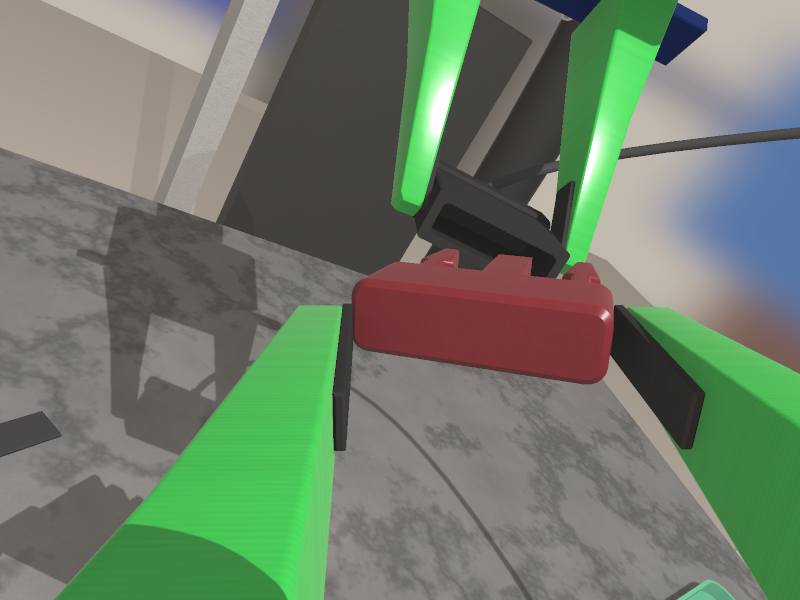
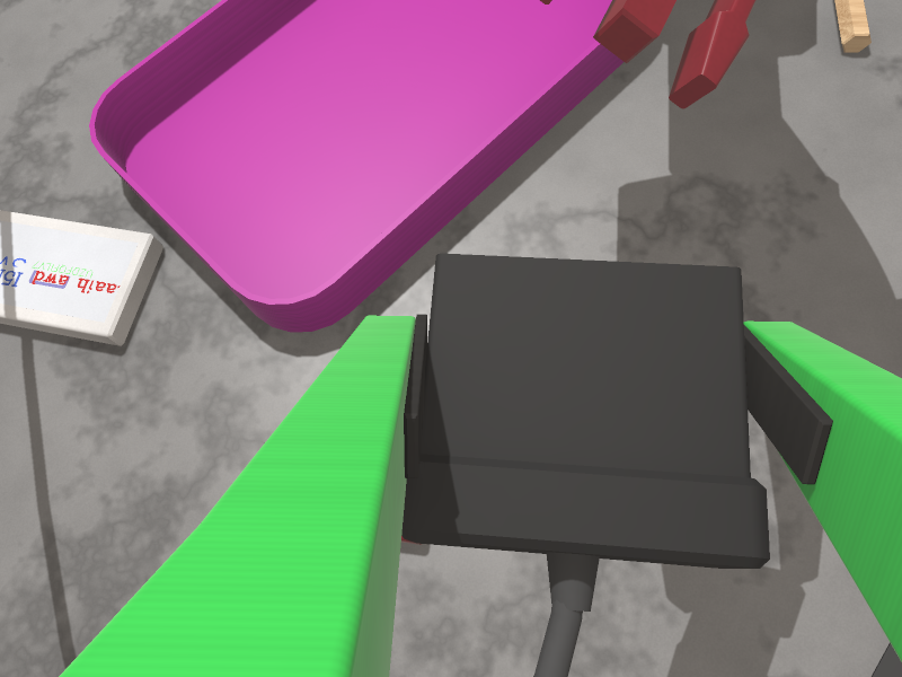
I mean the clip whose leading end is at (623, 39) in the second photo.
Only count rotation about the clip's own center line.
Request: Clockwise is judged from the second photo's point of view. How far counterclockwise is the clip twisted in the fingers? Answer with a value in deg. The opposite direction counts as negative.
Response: 2
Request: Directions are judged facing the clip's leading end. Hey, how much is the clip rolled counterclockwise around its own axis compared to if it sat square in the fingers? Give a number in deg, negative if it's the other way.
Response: 2
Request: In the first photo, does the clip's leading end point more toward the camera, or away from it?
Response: away
